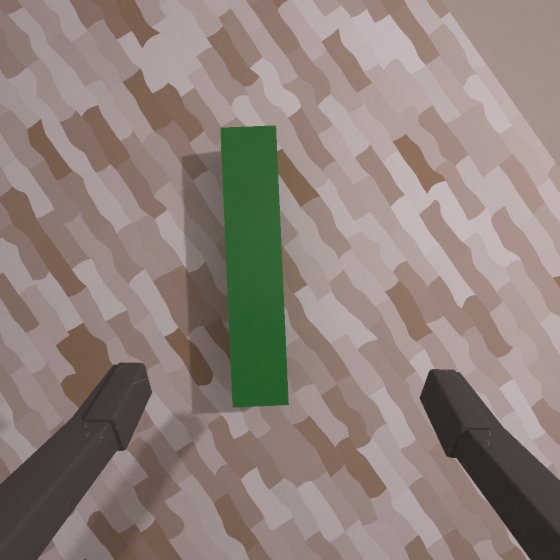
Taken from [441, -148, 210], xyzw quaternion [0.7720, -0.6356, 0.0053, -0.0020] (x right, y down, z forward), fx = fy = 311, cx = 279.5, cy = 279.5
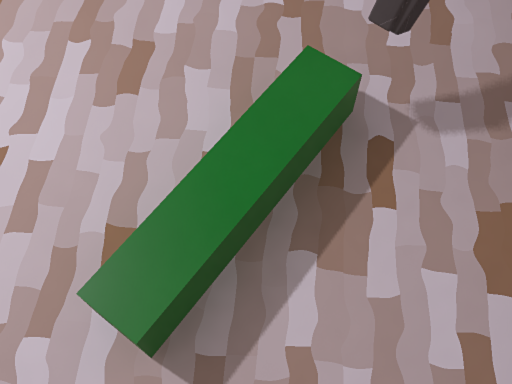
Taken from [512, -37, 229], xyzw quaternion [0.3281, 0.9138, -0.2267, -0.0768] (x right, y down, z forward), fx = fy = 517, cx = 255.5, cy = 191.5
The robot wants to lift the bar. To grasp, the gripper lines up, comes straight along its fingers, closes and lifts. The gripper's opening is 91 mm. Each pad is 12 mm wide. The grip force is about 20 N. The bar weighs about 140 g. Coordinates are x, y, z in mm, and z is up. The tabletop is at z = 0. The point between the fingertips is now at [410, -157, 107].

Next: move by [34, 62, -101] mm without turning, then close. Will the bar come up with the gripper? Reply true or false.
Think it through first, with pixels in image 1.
Open fingertips: [130, 262] and [269, 265]
Their height above the table: 5 mm
Way in: a finger hits the bar at [279, 300].
Answer: false

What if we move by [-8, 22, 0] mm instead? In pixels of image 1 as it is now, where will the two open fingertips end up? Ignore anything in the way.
[77, 389] and [352, 395]

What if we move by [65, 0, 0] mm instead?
[187, 185] and [459, 192]

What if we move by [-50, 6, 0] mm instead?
[101, 525] and [377, 530]

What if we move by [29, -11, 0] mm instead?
[200, 298] and [473, 304]

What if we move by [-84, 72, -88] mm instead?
[66, 447] and [215, 450]

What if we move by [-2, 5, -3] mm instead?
[135, 378] and [403, 384]

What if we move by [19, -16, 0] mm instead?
[209, 332] and [482, 338]
